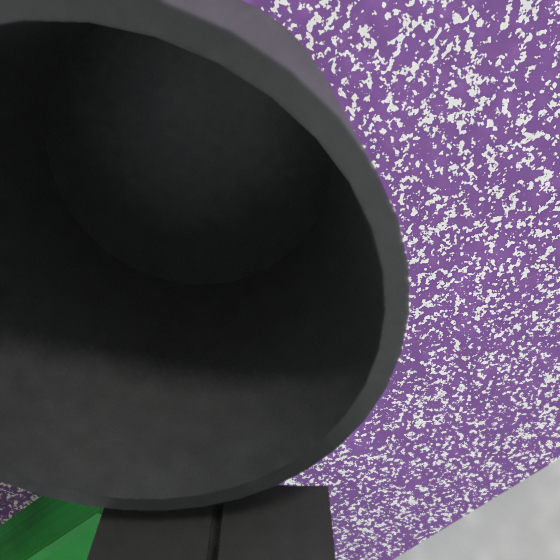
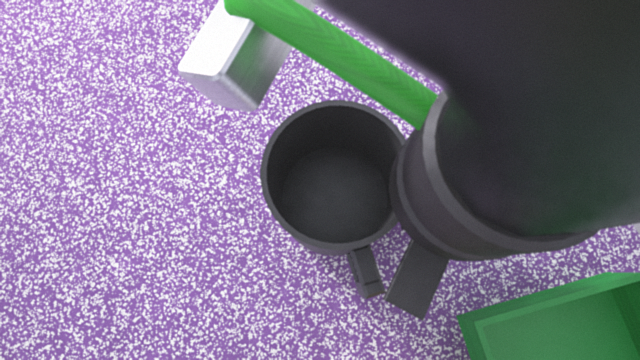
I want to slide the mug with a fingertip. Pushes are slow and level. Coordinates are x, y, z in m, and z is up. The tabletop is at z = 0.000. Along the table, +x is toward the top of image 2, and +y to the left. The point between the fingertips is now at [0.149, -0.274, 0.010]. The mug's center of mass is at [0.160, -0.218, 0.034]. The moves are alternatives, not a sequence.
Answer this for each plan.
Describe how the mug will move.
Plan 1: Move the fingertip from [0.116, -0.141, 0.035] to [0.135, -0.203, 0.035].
It slides, and turns counterclockwise by about 15° (seen from above).
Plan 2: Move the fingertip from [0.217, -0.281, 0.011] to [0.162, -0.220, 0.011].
It slides along with almost no turn.
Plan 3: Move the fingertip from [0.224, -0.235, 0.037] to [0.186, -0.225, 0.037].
It slides along with almost no turn.
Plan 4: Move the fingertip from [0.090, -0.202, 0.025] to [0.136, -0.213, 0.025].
It slides along with almost no turn.
